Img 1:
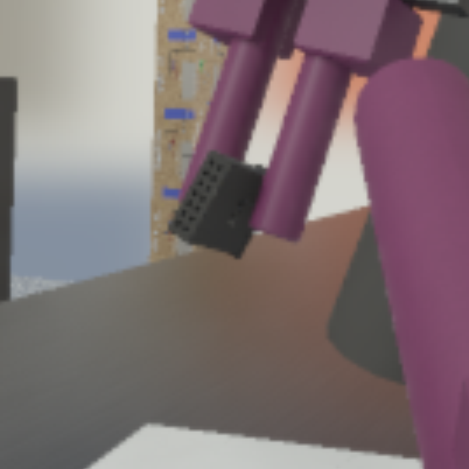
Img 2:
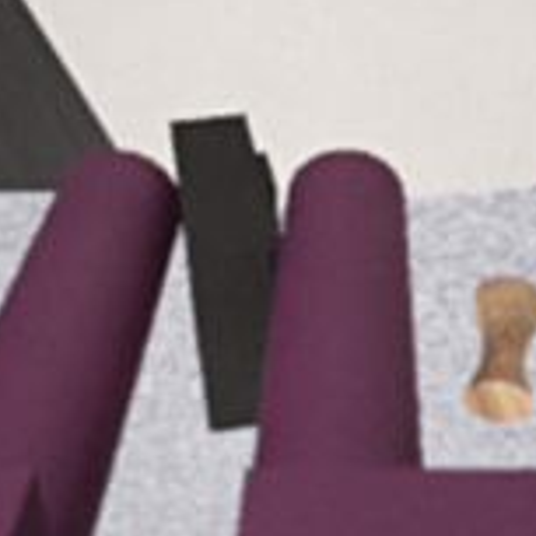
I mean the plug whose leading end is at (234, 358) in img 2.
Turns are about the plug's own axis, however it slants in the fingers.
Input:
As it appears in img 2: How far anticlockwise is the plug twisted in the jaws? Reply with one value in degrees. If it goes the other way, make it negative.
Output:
13

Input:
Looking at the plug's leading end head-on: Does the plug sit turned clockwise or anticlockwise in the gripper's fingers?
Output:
Clockwise
